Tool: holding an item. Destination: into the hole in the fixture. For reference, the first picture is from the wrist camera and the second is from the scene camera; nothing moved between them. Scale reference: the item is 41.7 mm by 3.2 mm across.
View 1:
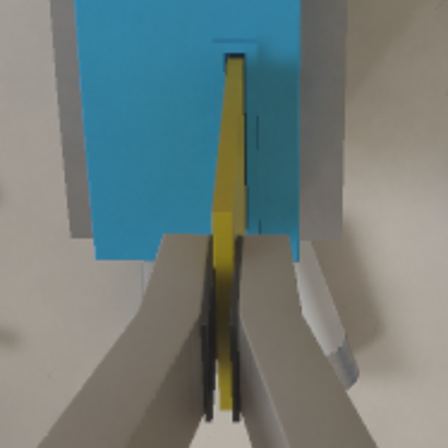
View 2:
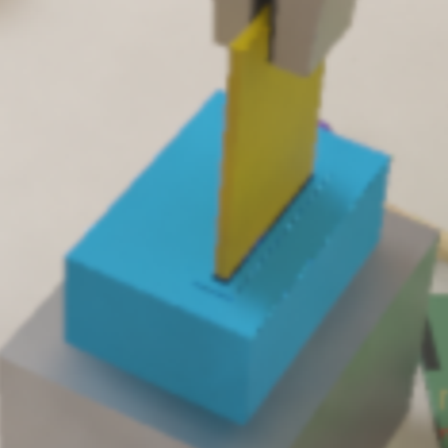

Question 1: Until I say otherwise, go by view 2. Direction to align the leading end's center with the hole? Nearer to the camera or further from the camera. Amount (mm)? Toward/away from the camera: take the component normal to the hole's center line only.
0.2 mm further
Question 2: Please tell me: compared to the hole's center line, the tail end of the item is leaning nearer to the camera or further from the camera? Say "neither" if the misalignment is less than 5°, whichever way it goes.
neither
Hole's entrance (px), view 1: (236, 144)
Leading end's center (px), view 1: (236, 148)
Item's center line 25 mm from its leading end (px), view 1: (232, 207)
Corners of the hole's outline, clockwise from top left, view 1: (224, 53), (245, 53), (248, 229), (228, 229)
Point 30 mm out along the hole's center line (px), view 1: (230, 216)
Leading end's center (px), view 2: (265, 220)
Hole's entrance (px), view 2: (264, 224)
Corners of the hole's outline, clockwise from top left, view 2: (299, 167), (316, 174), (226, 286), (208, 278)
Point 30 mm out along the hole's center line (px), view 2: (273, 120)
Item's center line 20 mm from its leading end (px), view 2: (271, 152)
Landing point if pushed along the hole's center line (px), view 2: (264, 225)
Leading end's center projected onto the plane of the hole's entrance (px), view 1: (237, 145)
